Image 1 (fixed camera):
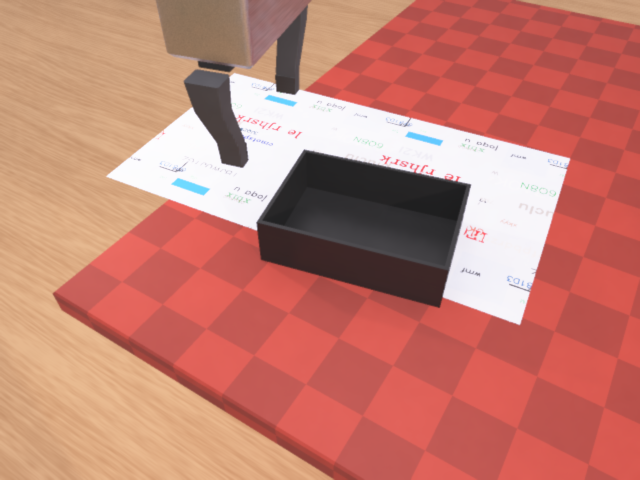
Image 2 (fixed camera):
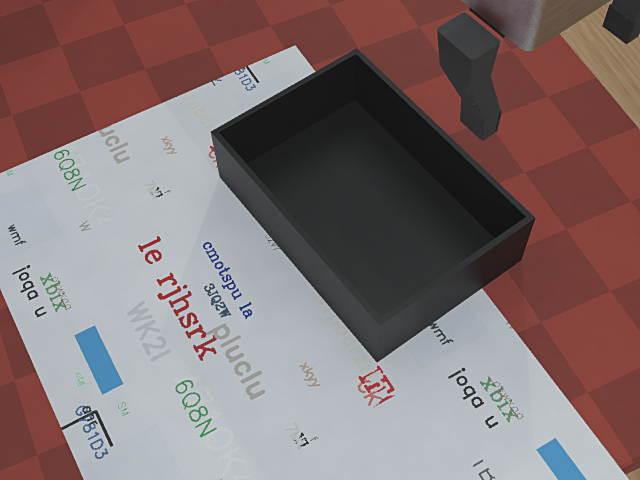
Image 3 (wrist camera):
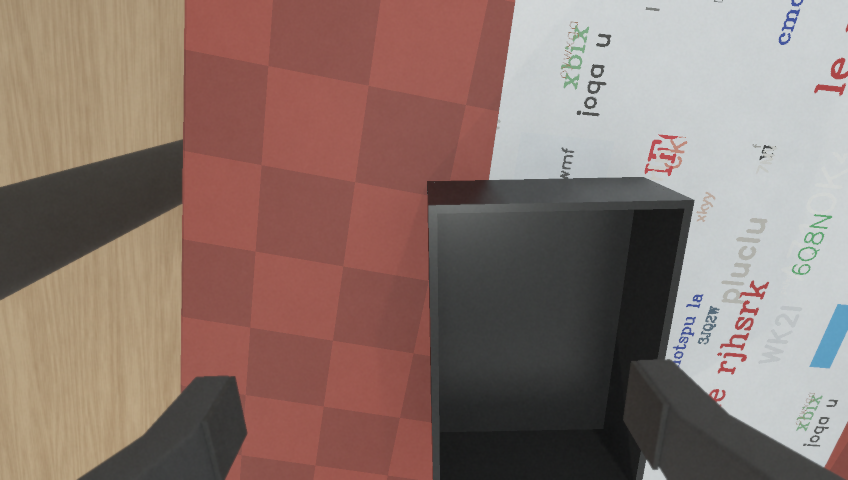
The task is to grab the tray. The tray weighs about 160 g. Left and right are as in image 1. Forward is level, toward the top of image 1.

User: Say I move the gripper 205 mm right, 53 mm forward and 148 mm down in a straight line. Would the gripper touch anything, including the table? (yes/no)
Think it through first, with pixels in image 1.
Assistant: Path of the gripper's tip: [263, 123] to [478, 216]
Height above the table: 162 mm to 14 mm
After 218 mm, a finger hits the tray at [454, 234].
Answer: yes
